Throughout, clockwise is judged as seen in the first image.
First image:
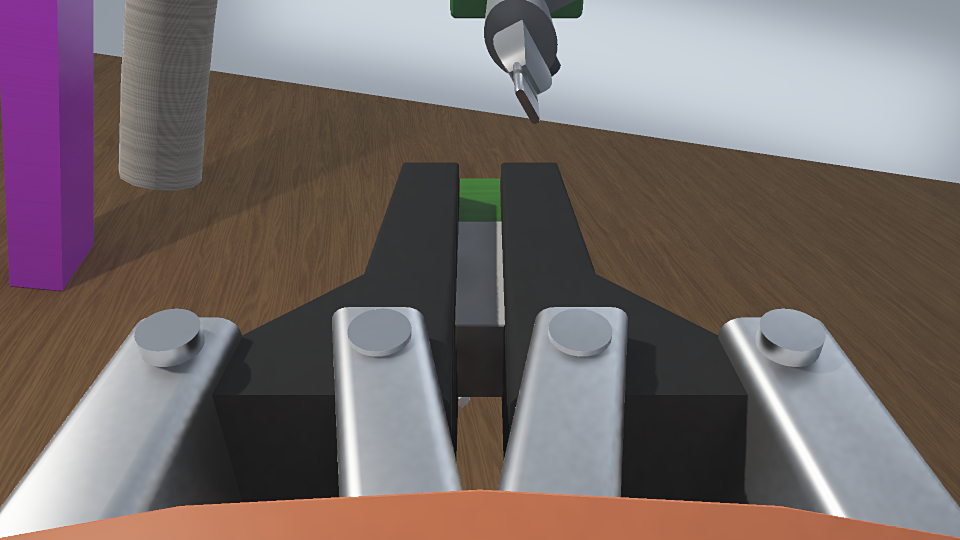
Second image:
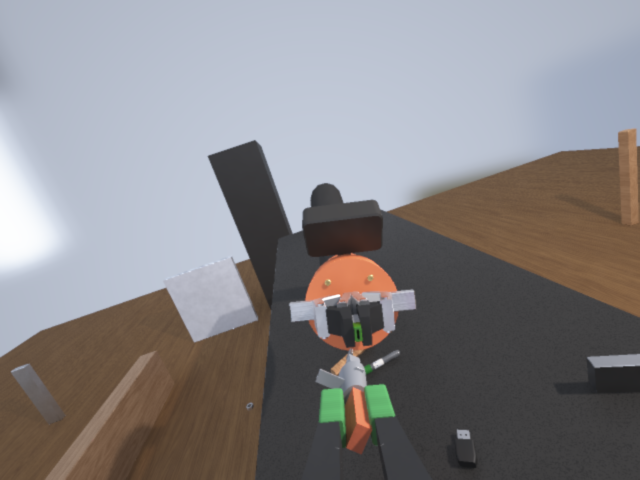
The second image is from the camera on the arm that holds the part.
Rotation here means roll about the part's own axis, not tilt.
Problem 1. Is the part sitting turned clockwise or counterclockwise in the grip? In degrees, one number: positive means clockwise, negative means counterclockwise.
-29

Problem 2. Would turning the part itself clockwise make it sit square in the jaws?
yes
